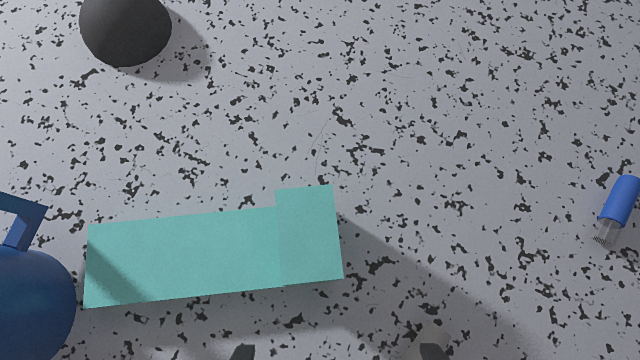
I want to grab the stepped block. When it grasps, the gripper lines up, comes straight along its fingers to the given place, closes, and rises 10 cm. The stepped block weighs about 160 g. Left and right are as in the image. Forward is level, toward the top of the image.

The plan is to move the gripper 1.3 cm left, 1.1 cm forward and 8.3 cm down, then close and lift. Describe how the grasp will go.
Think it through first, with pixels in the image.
Open fingertips: (253, 306) and (357, 306)
Their height above the table: 1.3 cm
Way in: clear.
Between the pads: nothing. They close 1.1 cm to the side of it.
Answer: The fingers miss it, and close on air.

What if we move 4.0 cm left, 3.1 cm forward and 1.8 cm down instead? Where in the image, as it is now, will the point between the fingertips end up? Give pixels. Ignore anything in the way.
(243, 264)

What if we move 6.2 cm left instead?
(168, 348)
